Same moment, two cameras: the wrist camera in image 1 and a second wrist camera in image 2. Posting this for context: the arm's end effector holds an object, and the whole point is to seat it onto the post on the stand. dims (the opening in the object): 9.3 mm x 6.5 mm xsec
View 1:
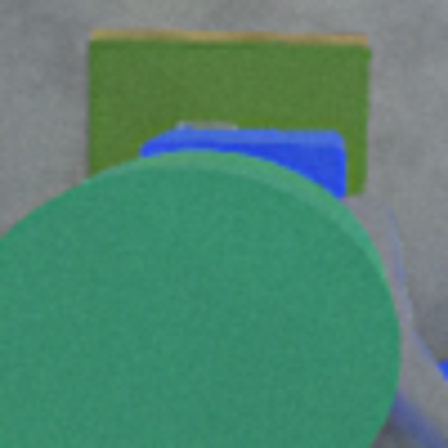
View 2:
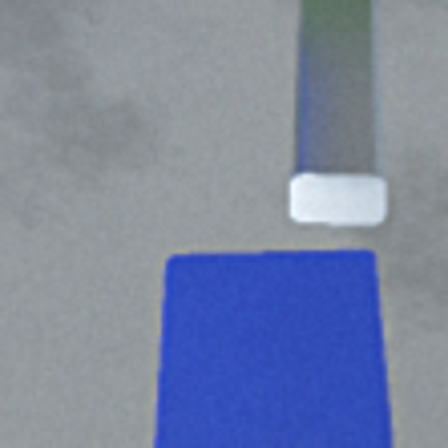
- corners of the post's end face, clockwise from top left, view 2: (291, 173), (387, 176), (384, 224), (290, 221)
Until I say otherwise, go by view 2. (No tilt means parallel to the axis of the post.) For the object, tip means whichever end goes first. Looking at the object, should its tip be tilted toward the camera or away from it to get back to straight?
away
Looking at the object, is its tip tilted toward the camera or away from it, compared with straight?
toward
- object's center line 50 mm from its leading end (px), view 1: (218, 273)
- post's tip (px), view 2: (338, 199)
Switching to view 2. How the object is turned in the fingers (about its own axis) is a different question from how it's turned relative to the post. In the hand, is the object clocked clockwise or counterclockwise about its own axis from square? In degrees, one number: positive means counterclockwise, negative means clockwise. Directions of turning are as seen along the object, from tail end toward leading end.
0
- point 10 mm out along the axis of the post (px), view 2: (337, 300)
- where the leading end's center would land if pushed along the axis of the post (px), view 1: (252, 189)
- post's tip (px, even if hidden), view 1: (199, 187)
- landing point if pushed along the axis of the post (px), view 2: (276, 196)
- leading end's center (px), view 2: (270, 307)
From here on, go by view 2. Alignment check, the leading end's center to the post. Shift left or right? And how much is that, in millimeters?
right, 5.8 mm
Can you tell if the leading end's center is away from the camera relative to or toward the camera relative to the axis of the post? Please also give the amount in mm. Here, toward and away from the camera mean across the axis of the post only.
toward, 0.1 mm
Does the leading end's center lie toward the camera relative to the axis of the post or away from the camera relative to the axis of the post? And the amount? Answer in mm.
toward, 0.1 mm
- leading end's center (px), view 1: (254, 203)
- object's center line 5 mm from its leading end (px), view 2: (271, 366)
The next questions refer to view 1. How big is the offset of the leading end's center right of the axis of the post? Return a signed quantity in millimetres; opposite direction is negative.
+5.8
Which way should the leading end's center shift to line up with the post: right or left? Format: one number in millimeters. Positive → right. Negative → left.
-5.8
